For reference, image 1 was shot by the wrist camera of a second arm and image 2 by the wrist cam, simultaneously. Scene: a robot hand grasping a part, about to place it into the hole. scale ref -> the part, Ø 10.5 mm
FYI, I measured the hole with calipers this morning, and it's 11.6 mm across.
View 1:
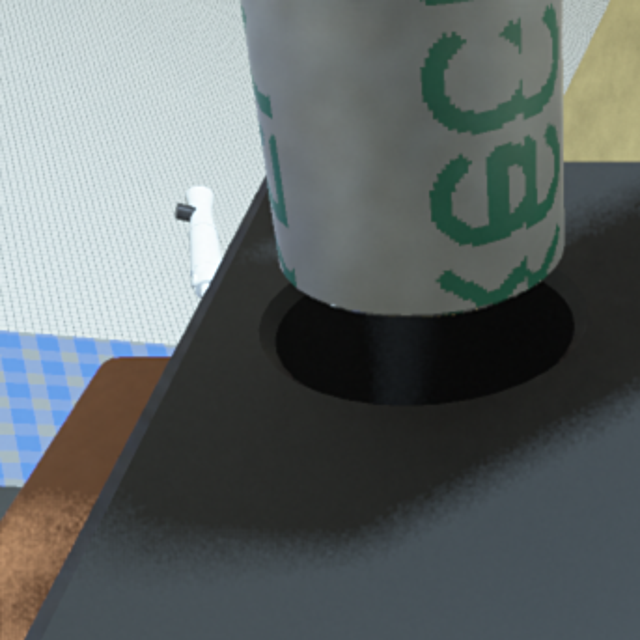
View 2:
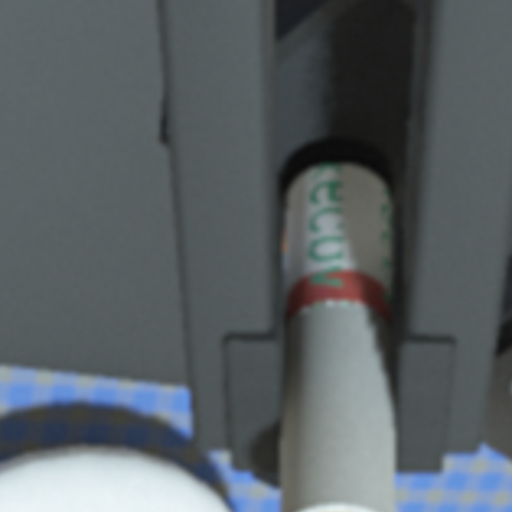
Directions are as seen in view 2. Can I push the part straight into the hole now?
Yes. It's lined up and straight, so push it straight in.
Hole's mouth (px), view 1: (425, 314)
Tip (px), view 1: (423, 254)
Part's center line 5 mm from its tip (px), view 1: (413, 126)
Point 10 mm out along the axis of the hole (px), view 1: (403, 59)
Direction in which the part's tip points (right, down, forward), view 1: [0.00, 0.82, 0.57]
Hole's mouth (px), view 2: (336, 181)
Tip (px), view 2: (338, 199)
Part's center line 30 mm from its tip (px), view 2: (337, 422)
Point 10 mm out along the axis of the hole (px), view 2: (335, 249)
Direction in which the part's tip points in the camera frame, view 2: [0.02, -0.80, 0.60]
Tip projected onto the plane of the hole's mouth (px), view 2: (338, 181)
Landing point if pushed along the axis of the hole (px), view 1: (428, 317)
